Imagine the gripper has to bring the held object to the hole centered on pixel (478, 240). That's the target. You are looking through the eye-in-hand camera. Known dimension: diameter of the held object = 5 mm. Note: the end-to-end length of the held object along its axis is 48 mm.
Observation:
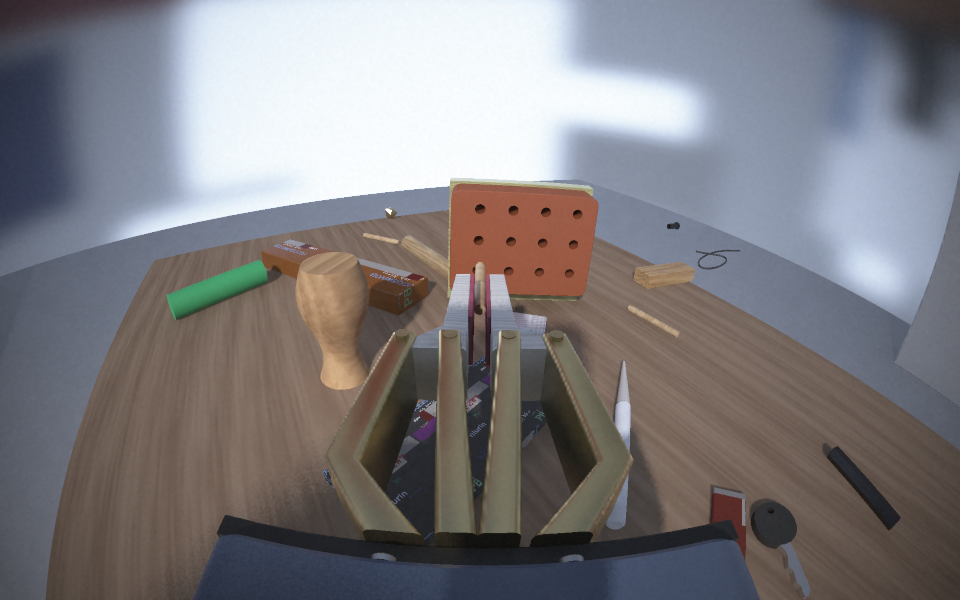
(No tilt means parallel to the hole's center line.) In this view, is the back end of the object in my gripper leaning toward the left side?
Yes

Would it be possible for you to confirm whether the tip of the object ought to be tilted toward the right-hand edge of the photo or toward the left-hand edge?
It ought to be tilted toward the left-hand edge.

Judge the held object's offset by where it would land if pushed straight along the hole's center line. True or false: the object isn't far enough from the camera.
True

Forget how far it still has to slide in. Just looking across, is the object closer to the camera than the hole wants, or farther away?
closer
